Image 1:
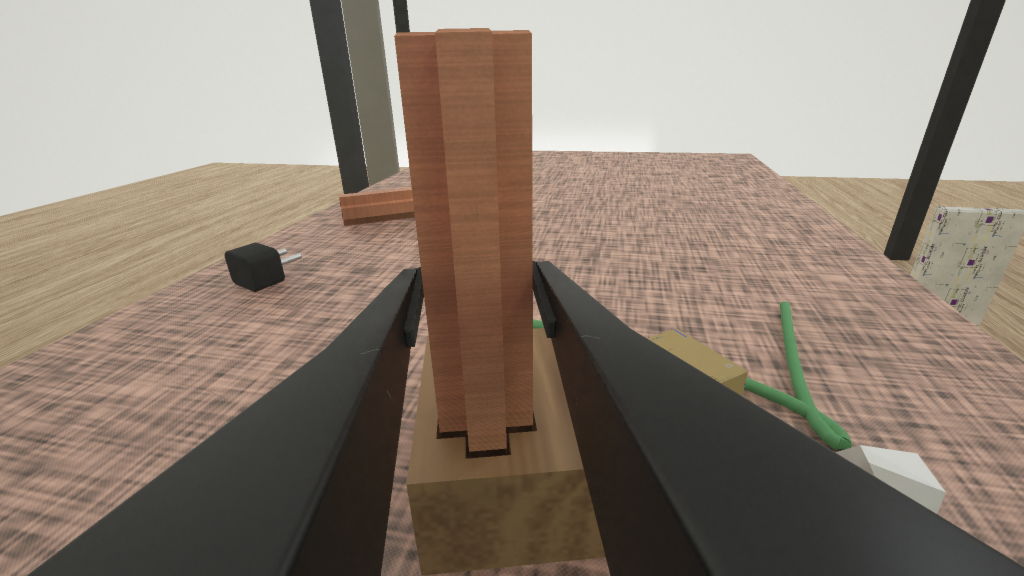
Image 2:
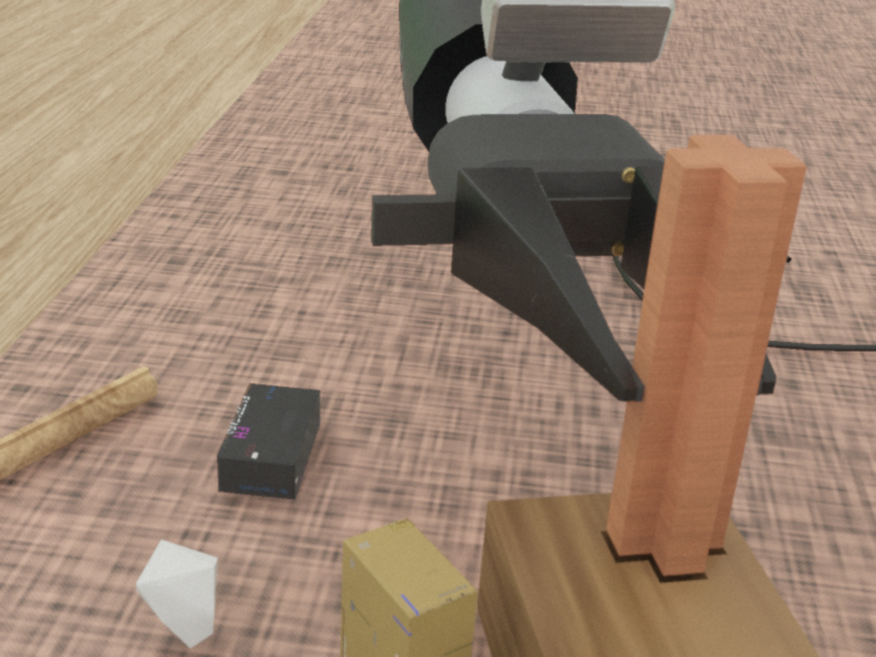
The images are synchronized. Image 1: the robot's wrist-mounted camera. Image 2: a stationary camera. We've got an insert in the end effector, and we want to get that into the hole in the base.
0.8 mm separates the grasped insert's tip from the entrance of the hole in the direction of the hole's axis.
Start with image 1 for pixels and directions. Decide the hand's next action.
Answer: It's lined up and straight, so slide it straight in.
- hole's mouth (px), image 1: x=486, y=420
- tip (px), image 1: x=486, y=418
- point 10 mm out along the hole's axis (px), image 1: x=484, y=395
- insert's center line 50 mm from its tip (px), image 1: x=477, y=274
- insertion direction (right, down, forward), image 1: [0.02, 0.90, 0.43]
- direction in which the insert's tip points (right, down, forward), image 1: [0.02, 0.90, 0.43]
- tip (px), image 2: x=663, y=540
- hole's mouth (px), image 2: x=663, y=542
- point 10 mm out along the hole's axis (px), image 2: x=669, y=512
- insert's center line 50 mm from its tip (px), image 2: x=694, y=378
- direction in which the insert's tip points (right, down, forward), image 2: [-0.06, 0.88, 0.48]
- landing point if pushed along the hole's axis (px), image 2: x=663, y=542
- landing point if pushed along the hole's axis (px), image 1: x=486, y=420
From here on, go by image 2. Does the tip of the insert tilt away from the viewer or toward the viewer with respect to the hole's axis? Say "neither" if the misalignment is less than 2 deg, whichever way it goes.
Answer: neither
